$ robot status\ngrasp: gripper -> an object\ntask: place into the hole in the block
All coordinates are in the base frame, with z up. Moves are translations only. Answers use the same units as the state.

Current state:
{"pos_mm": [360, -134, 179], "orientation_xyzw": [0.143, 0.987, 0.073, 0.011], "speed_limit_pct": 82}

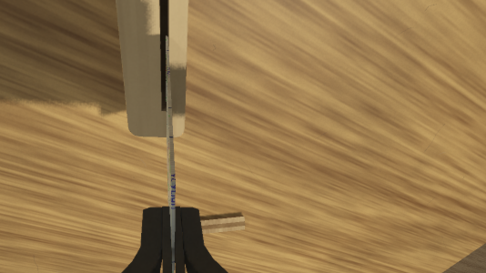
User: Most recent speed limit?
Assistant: 82%
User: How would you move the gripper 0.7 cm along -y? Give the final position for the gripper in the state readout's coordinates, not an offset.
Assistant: [360, -141, 179]
